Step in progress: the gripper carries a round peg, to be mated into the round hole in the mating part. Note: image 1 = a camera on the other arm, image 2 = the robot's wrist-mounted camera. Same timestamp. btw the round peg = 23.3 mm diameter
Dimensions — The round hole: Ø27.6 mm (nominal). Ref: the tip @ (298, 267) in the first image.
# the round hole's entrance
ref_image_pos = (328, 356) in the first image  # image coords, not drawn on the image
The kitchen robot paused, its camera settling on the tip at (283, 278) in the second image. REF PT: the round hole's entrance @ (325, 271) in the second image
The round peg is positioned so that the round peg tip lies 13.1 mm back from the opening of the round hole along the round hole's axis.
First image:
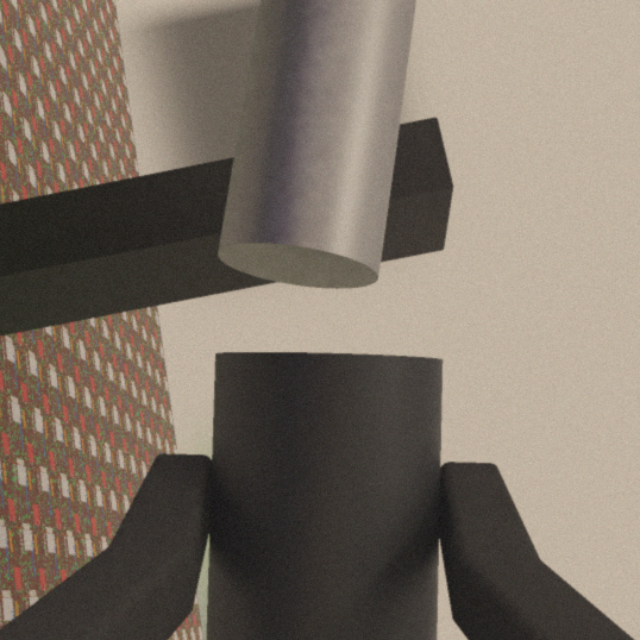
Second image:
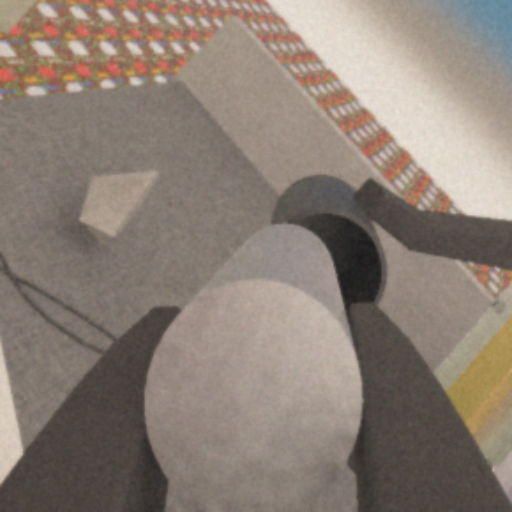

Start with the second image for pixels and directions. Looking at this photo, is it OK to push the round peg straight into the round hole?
Not yet. Tilt the round peg's rear end 10° farther from the camera, pivoting on its tip. Move the round peg 9.8 mm right and 2.7 mm farther from the camera. Then push it straight in.
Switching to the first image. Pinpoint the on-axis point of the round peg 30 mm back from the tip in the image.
(327, 74)
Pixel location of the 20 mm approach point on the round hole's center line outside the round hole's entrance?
(332, 208)
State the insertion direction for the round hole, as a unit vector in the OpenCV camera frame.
[-0.03, 1.00, -0.05]
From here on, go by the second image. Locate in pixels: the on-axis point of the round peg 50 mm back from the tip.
(271, 325)
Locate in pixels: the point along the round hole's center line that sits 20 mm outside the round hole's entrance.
(328, 301)
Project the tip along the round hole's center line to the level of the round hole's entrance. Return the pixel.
(284, 260)
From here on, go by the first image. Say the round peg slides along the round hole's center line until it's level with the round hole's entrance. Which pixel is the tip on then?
(295, 358)
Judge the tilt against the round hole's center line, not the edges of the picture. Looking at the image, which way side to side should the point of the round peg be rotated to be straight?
Right
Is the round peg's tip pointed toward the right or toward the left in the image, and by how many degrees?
Toward the left, 7°
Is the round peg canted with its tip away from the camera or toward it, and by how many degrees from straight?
Tip toward the camera, 7°
